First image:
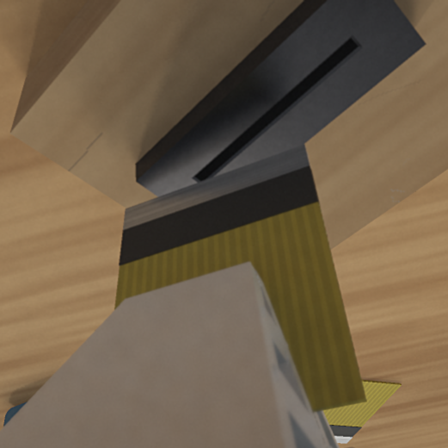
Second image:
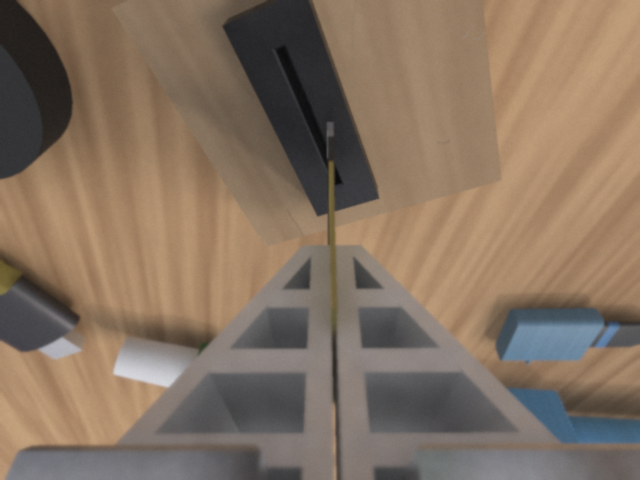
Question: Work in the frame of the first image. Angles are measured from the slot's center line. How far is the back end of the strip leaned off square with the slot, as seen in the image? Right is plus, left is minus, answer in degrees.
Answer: -6°
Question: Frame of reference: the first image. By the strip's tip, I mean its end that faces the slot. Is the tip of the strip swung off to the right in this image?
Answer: Yes.
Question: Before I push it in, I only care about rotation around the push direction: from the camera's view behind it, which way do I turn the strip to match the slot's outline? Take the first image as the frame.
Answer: Counterclockwise
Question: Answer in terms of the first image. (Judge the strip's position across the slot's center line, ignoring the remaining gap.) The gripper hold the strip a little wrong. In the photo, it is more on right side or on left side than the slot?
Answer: Left side
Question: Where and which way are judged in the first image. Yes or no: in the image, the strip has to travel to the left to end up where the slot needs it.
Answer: No
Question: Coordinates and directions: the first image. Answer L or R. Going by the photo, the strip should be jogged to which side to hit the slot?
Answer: R
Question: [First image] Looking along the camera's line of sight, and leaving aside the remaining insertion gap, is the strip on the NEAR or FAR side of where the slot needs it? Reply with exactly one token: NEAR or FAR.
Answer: FAR
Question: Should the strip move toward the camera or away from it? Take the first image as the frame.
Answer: toward
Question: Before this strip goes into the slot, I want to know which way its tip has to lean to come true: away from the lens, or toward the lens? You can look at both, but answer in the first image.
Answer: Away from the lens
